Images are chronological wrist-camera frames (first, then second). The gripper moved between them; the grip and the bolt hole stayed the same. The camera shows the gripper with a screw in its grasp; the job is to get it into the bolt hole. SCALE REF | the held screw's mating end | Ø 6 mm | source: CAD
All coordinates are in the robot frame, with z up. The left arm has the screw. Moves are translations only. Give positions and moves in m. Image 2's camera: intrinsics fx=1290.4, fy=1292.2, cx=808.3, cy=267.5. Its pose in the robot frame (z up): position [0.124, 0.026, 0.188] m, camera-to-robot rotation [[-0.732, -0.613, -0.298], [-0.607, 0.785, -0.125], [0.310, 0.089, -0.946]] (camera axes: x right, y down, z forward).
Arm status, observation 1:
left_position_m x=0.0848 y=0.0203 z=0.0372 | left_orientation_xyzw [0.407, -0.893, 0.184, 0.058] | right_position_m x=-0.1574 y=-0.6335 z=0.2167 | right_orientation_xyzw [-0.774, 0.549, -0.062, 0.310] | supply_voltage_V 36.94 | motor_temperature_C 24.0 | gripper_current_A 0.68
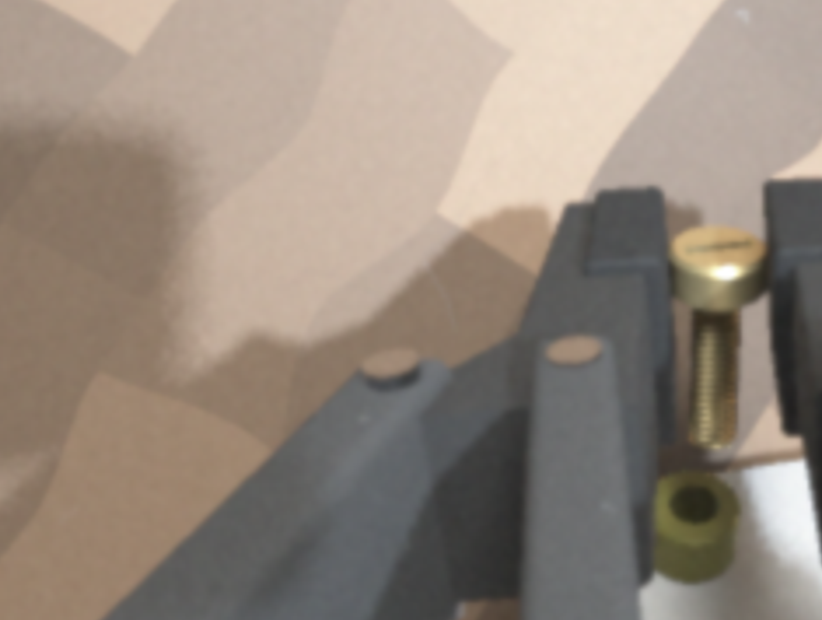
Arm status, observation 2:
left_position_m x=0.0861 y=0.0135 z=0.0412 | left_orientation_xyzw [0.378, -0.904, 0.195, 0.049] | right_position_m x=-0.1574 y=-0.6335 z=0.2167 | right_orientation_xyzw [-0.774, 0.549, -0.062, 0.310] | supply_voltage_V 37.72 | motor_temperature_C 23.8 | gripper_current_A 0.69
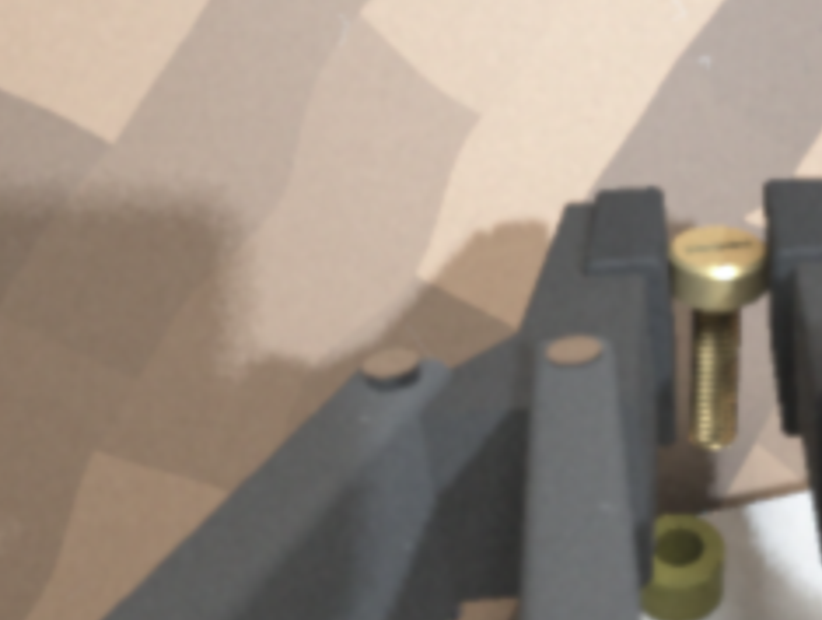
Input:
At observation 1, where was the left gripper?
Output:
x=0.0848 y=0.0203 z=0.0372
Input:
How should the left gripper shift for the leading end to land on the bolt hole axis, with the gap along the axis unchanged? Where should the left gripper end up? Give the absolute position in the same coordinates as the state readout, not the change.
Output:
x=0.0892 y=0.0159 z=0.0402
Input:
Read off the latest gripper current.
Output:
0.69 A
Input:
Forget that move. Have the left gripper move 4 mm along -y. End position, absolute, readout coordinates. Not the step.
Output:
x=0.0861 y=0.0095 z=0.0412
